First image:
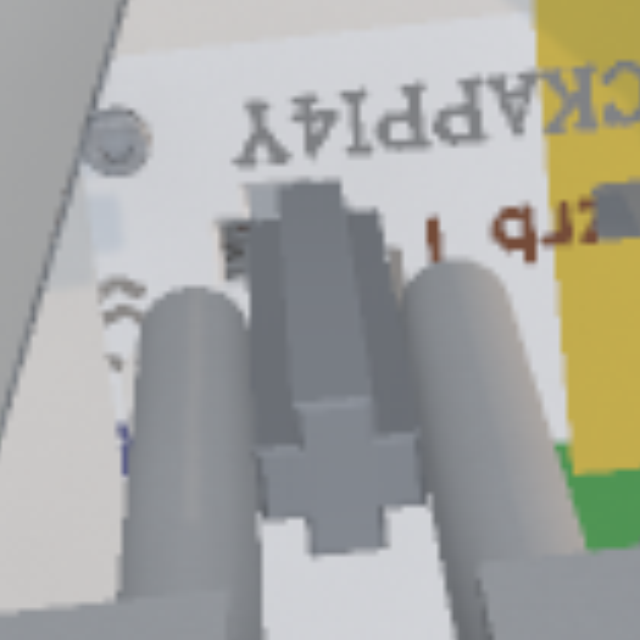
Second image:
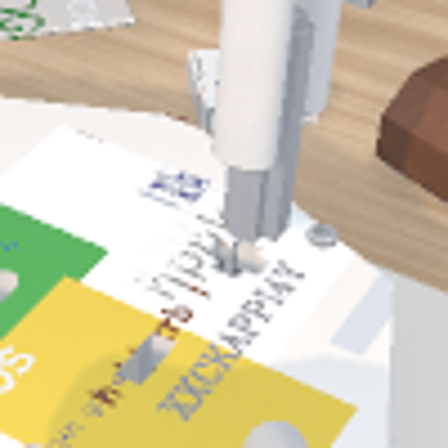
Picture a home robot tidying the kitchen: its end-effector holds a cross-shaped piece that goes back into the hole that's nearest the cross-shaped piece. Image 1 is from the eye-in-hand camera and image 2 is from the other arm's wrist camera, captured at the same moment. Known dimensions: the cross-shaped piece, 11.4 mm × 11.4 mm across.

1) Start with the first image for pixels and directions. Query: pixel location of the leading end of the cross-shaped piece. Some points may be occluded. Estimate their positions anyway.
[315, 243]
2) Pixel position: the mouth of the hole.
[283, 246]
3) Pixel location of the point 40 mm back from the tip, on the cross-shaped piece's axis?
[337, 442]
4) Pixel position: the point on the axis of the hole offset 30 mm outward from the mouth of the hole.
[293, 379]
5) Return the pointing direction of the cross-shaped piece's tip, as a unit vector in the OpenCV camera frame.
[-0.01, -0.23, 0.97]
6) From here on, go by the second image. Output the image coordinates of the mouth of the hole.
[237, 254]
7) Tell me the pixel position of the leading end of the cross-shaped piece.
[255, 225]
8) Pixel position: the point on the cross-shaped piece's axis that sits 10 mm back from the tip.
[259, 185]
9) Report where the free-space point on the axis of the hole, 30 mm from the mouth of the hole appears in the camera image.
[250, 134]
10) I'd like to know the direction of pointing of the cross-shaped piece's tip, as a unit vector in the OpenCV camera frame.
[0.03, 0.74, 0.67]
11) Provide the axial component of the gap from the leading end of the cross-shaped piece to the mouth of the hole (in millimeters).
12 mm
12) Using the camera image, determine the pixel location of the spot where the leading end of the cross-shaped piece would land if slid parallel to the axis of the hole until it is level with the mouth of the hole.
[250, 270]
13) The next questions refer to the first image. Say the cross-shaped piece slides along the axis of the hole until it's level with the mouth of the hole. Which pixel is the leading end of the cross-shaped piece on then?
[310, 198]
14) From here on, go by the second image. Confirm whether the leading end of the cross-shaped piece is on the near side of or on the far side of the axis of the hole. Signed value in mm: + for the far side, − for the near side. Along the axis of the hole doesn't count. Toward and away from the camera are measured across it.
-4
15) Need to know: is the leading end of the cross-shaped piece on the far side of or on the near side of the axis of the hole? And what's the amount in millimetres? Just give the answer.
near side, 4 mm
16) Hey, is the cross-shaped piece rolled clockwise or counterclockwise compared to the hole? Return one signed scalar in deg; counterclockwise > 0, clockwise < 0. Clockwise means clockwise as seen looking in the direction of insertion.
0.0
